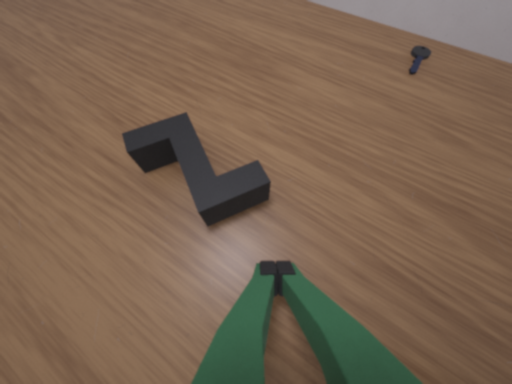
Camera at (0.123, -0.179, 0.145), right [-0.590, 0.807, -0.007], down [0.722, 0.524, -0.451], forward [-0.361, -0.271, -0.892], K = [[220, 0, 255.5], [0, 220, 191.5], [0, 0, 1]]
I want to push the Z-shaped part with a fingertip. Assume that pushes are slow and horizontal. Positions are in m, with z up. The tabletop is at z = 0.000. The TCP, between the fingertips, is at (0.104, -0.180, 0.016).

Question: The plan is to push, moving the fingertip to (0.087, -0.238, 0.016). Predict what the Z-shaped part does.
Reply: It slides along with almost no turn.
